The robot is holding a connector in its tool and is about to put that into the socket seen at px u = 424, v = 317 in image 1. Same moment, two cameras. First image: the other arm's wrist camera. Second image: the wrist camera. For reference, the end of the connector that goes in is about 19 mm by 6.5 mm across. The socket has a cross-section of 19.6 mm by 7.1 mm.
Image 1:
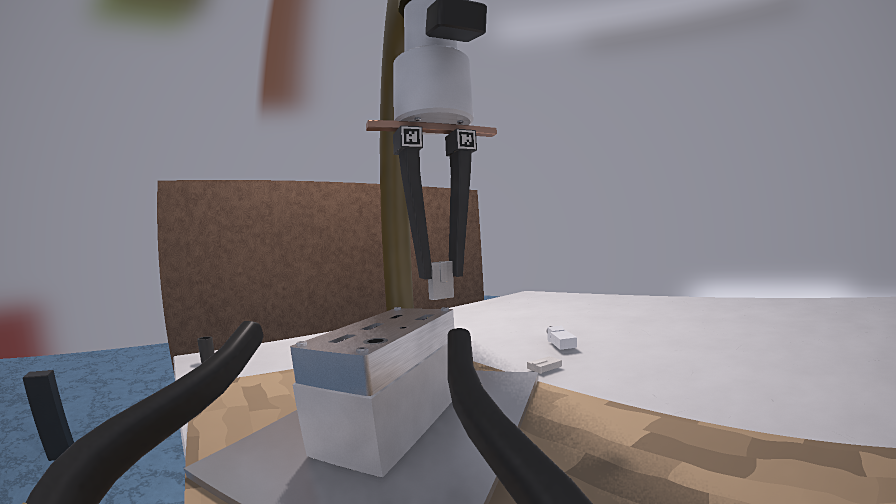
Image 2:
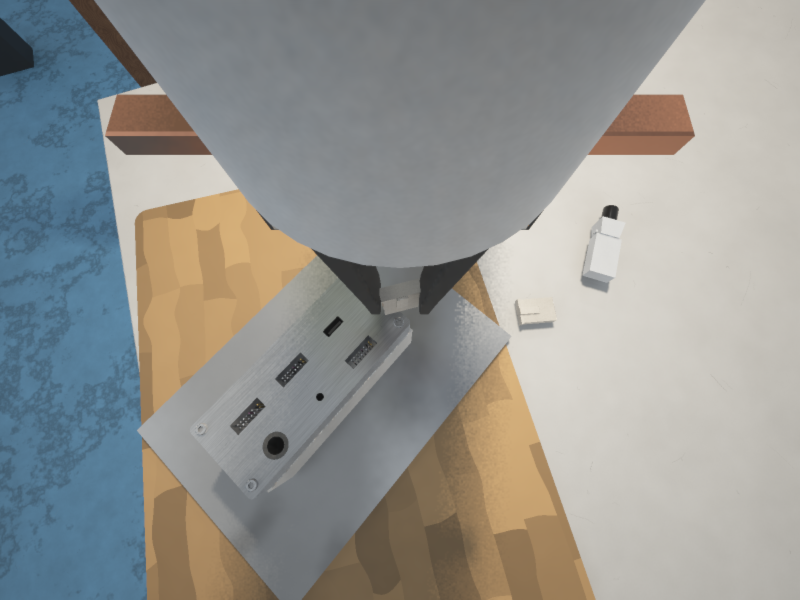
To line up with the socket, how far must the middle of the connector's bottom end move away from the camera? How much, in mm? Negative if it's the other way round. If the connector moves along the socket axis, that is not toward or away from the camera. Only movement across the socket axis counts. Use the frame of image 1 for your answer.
-30.5

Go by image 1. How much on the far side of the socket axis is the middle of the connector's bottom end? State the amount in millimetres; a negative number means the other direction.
30.5

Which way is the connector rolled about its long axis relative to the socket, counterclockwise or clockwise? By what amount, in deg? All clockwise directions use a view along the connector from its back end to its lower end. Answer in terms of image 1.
clockwise, 34°

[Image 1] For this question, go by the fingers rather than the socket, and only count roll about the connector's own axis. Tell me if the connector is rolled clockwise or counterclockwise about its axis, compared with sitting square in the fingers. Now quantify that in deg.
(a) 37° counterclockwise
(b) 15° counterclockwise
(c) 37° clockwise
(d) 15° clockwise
b

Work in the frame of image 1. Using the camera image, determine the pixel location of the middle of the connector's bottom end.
(441, 298)

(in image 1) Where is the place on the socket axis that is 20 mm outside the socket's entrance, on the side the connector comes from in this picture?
(422, 288)

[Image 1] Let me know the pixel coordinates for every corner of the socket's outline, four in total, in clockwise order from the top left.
(413, 320), (425, 314), (434, 314), (423, 320)

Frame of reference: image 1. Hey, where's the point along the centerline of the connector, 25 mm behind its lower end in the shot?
(440, 266)

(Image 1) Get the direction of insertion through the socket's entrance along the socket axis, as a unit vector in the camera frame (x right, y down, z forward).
[0.06, 1.00, 0.02]

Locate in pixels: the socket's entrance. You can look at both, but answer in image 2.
(361, 351)

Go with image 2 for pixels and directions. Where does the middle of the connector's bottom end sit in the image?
(400, 305)

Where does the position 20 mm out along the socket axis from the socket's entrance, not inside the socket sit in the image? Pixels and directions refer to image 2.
(356, 346)

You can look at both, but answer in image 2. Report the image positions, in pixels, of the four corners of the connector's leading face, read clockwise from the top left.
(382, 304), (414, 296), (417, 306), (385, 315)

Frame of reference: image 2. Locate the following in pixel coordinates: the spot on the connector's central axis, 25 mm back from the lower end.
(400, 292)

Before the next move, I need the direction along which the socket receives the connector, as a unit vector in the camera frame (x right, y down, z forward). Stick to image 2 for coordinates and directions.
[0.01, 0.29, 0.96]

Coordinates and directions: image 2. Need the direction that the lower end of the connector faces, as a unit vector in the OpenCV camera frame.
[0.00, 0.28, 0.96]

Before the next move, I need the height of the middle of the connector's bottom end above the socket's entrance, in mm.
8.0 mm

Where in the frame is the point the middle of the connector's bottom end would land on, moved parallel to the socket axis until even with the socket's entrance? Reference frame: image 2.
(400, 309)

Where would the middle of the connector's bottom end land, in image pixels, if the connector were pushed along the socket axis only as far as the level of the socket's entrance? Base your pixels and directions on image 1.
(442, 308)
